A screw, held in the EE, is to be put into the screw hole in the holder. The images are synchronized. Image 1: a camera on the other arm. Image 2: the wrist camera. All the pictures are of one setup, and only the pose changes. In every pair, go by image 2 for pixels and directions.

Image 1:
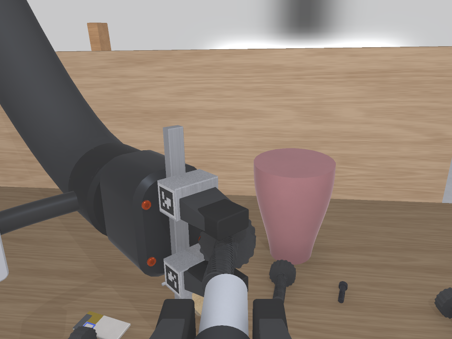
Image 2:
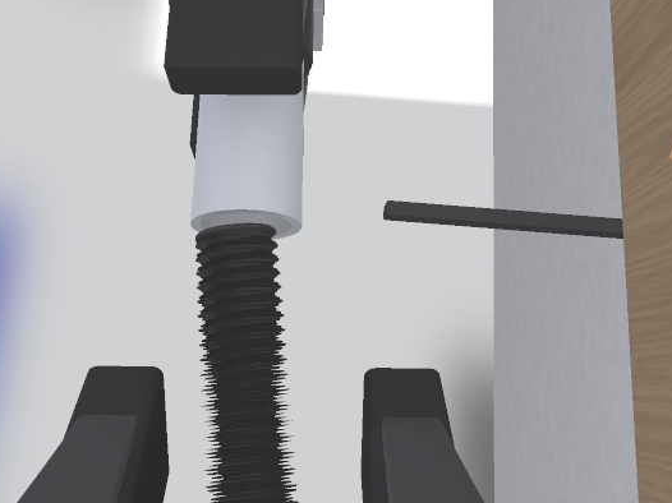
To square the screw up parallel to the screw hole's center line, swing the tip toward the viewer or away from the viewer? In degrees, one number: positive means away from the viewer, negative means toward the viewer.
3

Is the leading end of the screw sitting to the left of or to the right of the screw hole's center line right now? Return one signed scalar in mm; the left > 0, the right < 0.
1.5

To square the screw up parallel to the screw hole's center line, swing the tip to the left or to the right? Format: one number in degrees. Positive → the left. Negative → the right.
-6
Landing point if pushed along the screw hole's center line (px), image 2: (236, 218)

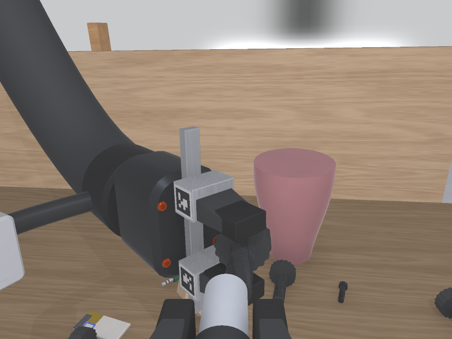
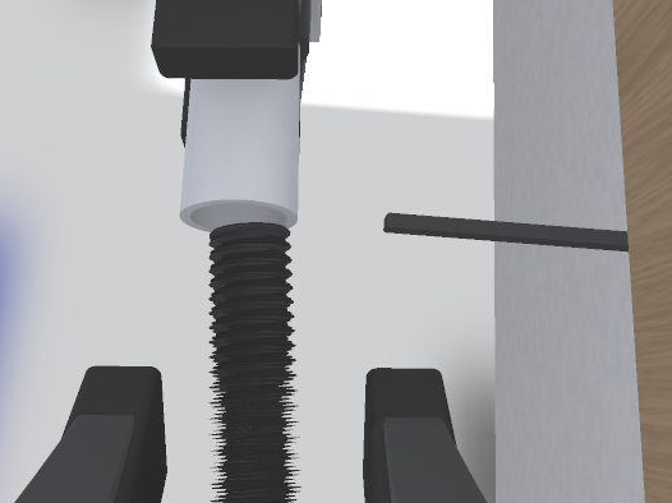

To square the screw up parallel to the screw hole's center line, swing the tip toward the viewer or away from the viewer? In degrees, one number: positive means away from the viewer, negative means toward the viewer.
3

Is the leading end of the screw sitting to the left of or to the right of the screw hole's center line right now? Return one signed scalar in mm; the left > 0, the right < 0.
-1.6

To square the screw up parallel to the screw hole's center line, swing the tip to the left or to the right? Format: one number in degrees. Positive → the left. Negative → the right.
-4
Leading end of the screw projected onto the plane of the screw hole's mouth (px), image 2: (249, 227)

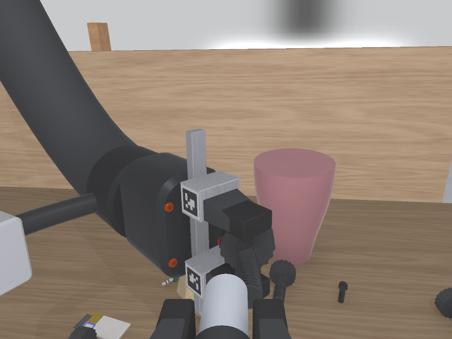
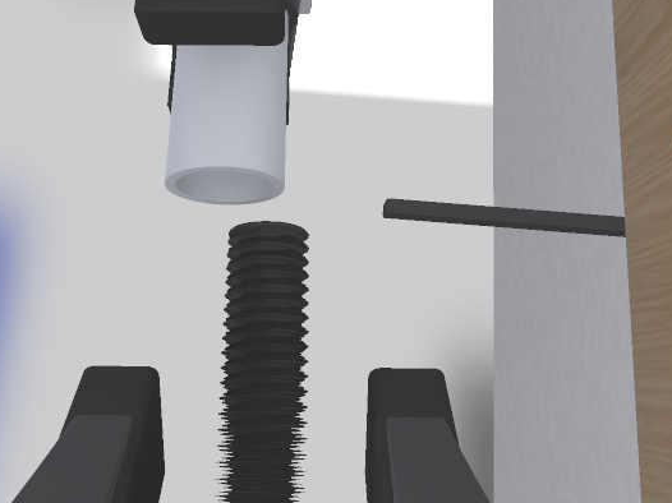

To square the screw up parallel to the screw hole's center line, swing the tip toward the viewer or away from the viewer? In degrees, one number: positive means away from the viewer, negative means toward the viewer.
0

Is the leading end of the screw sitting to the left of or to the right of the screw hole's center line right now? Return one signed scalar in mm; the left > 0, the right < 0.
-6.5

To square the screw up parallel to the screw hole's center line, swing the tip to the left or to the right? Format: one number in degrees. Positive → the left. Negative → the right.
0
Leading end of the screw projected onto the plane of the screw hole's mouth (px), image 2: (269, 206)
